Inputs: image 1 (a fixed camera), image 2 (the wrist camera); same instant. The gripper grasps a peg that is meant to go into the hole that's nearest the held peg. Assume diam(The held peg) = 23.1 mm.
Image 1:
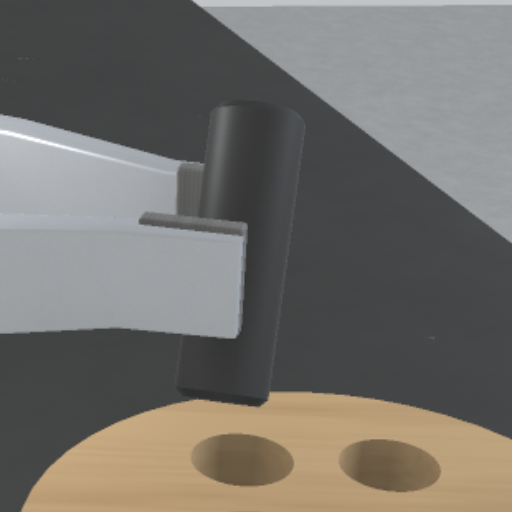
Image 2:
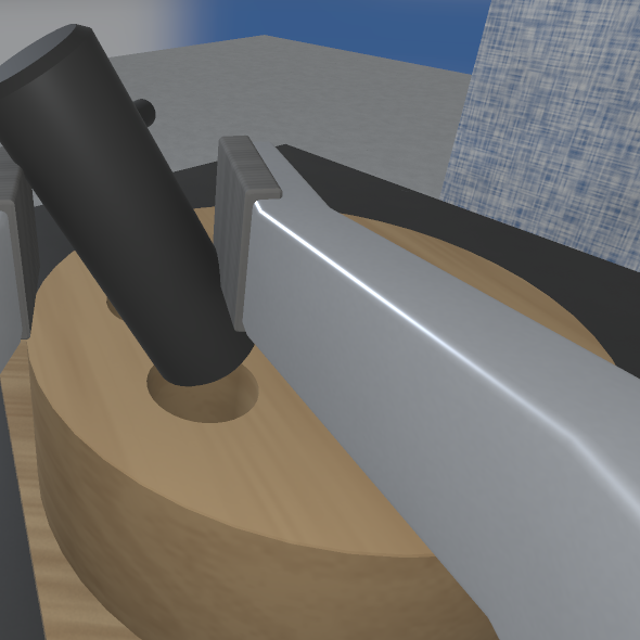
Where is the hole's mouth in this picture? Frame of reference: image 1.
[242, 459]

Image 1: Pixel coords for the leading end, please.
[220, 401]

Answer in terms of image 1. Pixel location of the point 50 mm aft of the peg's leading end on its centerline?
[247, 196]

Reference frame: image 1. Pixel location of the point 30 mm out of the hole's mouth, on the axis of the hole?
[252, 350]

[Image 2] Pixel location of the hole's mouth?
[202, 383]

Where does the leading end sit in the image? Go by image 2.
[209, 350]

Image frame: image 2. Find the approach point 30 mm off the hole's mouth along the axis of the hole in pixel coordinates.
[211, 272]

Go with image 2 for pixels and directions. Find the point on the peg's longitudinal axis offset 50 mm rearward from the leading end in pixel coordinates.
[90, 159]

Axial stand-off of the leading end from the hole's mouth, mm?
14.9 mm

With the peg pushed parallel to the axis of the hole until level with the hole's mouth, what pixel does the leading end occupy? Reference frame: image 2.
[205, 403]

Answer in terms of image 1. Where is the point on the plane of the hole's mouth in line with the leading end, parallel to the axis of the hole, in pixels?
[216, 454]

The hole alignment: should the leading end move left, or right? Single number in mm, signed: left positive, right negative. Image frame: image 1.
-6.6

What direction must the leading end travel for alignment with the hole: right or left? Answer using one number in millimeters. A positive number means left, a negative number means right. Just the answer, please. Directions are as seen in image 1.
-6.6

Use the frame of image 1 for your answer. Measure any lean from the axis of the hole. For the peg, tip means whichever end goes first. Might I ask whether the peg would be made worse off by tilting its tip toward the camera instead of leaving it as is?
Yes

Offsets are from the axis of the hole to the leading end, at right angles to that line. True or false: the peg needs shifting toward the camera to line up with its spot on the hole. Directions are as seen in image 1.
True

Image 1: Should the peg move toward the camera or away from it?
toward

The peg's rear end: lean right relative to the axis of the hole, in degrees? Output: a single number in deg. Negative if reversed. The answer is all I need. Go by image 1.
2.8

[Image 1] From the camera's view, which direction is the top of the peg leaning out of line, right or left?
Right

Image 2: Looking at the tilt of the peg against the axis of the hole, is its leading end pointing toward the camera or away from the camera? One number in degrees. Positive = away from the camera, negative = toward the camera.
7.9

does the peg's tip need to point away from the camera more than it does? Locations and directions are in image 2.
no
